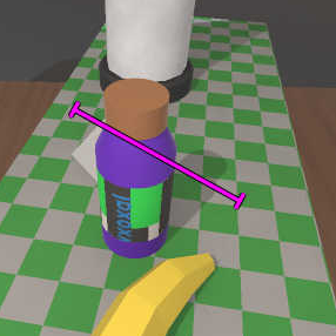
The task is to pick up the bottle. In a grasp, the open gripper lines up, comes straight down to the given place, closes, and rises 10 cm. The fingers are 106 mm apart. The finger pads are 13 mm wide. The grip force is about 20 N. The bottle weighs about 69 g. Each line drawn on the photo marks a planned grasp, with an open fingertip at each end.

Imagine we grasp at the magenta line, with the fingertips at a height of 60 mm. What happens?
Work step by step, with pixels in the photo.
Open fingertips: (74, 109) and (239, 201)
Way in: clear.
The fingers overlap it by 34 mm from their tips.
Width at the pads: 38 mm
Once gripped, the pads press on it head-on.
Weight: about 69 g
Center of mass: (135, 181), 7 mm horizontally from the middle of where it's gripped
The pads can hold that.
Answer: It's held firmly, and lifts cleanly.
